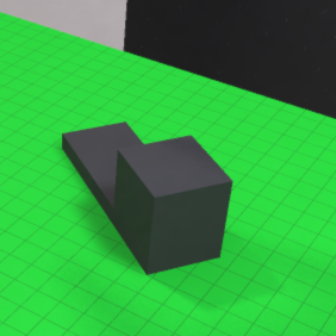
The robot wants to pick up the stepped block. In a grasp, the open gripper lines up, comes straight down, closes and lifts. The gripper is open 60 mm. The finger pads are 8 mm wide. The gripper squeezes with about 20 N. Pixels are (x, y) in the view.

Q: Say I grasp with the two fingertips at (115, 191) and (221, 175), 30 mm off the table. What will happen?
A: It's held firmly, and lifts cleanly.
